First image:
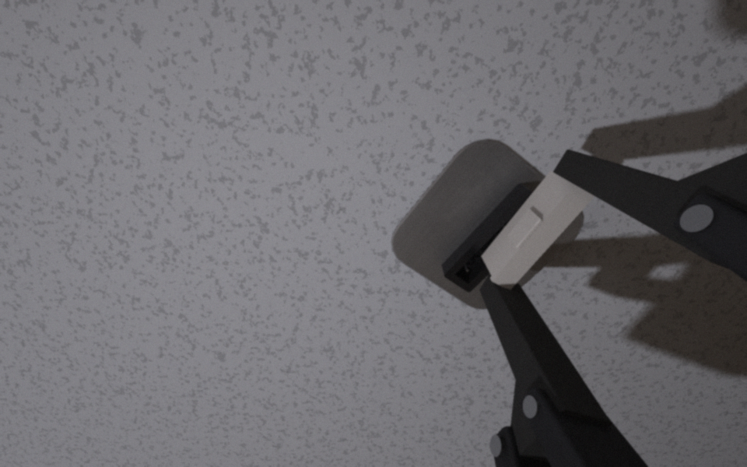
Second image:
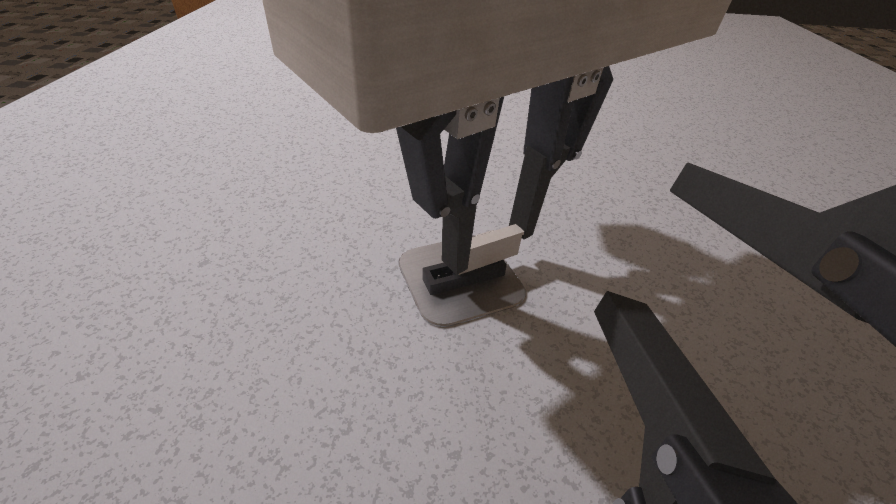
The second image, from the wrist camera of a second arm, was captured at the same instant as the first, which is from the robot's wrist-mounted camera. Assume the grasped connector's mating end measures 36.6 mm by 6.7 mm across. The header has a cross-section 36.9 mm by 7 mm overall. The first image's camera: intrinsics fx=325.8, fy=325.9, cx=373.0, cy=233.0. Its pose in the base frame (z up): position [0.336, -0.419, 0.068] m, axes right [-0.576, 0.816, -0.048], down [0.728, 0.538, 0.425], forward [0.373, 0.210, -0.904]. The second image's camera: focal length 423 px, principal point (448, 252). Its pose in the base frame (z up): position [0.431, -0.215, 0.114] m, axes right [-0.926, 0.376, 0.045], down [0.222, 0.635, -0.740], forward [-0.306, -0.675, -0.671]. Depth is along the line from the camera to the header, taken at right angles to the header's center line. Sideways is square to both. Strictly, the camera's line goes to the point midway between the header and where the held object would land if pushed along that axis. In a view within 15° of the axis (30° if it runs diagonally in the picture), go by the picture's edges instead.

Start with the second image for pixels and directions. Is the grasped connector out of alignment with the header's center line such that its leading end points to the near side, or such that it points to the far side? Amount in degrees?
0°

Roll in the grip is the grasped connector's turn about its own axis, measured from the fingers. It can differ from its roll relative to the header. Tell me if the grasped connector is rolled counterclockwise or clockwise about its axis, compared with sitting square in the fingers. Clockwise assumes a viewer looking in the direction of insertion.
Clockwise

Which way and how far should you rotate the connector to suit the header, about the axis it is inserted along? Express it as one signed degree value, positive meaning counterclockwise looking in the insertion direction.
-6°

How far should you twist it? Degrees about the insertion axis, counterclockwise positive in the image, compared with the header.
-6

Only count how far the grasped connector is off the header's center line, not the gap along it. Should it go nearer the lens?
Yes
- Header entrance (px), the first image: (496, 245)
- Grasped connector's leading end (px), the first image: (521, 220)
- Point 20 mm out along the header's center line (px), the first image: (515, 274)
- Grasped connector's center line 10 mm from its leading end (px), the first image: (532, 232)
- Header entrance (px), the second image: (465, 266)
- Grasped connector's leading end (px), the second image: (485, 260)
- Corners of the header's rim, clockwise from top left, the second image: (429, 270), (493, 254), (499, 262), (434, 279)
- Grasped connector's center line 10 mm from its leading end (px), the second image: (488, 246)
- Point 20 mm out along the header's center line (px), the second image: (467, 237)
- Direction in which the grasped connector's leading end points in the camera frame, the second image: [-0.05, 0.74, 0.67]
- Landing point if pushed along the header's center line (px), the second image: (485, 261)
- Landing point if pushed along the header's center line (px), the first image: (520, 219)
